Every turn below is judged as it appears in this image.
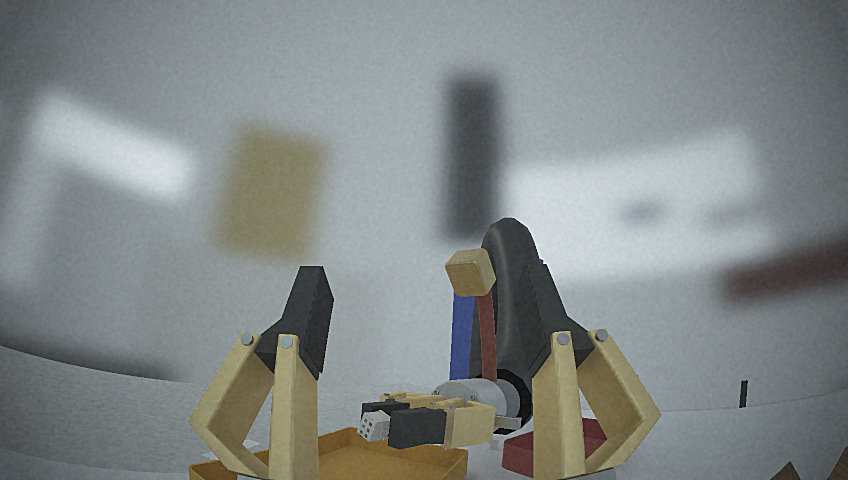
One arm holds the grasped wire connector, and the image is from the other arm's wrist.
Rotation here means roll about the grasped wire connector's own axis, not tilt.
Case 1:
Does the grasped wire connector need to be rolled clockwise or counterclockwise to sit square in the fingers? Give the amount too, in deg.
19° counterclockwise

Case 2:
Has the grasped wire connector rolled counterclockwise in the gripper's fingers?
no
